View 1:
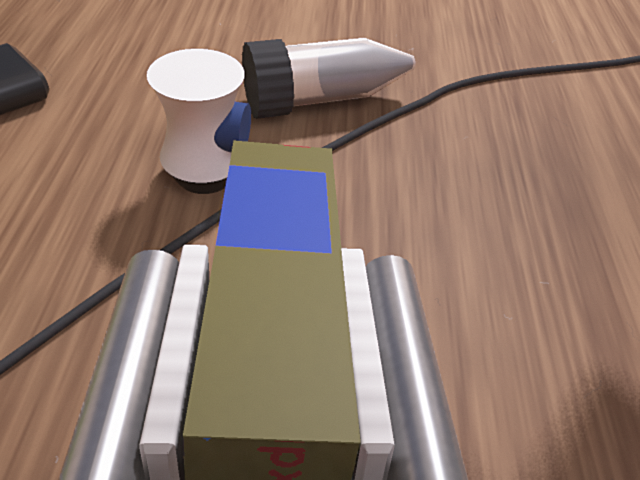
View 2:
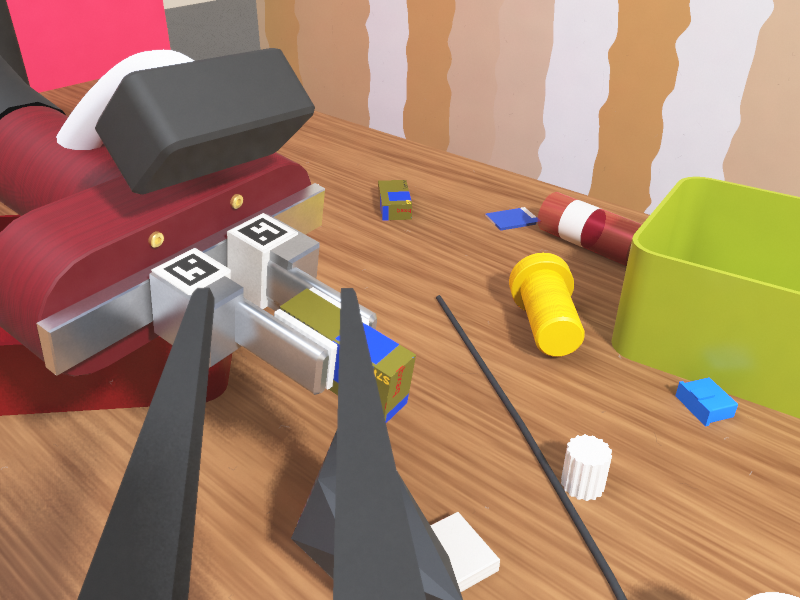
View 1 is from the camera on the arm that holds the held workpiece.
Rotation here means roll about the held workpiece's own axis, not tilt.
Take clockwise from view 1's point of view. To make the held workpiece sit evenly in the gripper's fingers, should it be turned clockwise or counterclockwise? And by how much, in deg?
counterclockwise, 3°
